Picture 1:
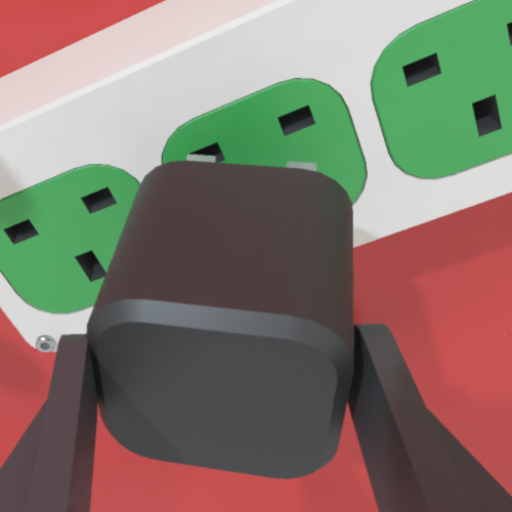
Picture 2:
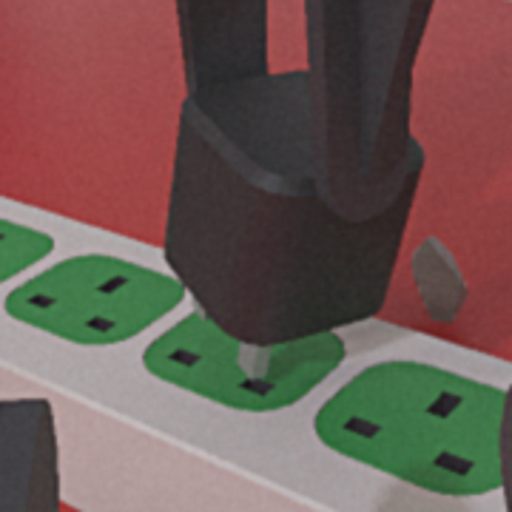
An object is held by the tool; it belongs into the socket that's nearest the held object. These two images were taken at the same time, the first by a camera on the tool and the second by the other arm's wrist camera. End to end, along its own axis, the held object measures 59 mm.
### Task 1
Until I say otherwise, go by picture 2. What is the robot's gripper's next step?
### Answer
Swing the object's tail end 11 degrees to the left and 8 degrees away from the viewer, pivoting on its leading end. Twist it 22 degrees anticlockwise, as seen from its tail end. Move the object 4.6 mm to the left and 2.4 mm away from the viewer. Then guide it straight in.
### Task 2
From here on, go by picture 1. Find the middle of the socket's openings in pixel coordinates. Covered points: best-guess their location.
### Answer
(264, 172)
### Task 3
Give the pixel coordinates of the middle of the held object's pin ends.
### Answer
(249, 198)
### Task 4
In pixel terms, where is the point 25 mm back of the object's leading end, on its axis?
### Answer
(236, 272)
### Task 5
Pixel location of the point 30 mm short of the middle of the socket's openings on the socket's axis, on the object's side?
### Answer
(284, 244)
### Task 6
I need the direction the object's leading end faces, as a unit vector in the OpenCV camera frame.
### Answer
[0.21, -0.65, 0.73]
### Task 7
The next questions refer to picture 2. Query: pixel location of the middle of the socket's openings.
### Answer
(243, 352)
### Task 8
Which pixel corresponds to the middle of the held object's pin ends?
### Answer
(261, 331)
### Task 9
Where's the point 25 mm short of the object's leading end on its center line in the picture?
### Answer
(277, 248)
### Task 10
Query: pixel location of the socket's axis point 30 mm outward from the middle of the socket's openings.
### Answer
(236, 245)
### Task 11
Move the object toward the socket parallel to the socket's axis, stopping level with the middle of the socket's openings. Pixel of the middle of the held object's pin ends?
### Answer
(262, 356)
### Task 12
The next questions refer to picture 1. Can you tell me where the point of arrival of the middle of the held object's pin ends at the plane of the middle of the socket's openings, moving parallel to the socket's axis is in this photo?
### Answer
(246, 182)
